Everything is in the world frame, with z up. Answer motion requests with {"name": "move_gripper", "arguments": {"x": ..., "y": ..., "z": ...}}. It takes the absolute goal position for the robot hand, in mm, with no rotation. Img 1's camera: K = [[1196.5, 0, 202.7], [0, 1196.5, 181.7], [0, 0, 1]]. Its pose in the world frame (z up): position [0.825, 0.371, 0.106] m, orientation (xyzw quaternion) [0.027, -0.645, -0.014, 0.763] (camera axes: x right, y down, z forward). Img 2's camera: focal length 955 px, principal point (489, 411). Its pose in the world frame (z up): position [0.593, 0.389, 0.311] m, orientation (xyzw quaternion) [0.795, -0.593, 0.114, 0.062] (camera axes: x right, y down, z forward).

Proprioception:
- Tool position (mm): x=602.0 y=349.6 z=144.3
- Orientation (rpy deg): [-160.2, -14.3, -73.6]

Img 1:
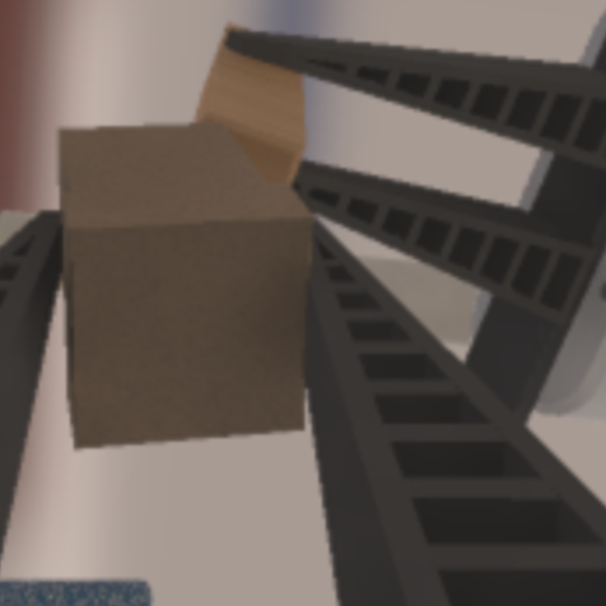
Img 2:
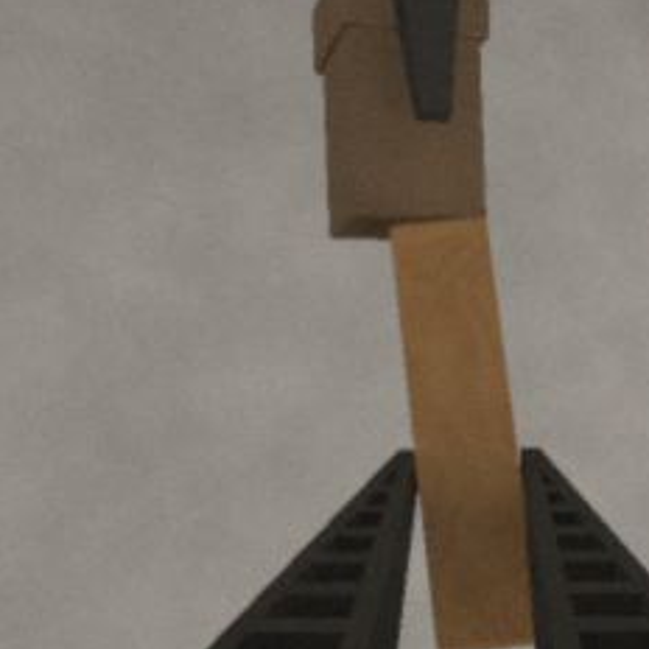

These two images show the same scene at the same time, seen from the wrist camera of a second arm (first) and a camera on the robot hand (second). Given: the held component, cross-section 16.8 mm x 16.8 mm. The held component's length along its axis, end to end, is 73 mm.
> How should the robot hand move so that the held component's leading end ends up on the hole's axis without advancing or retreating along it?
{"name": "move_gripper", "arguments": {"x": 601.4, "y": 353.1, "z": 128.7}}
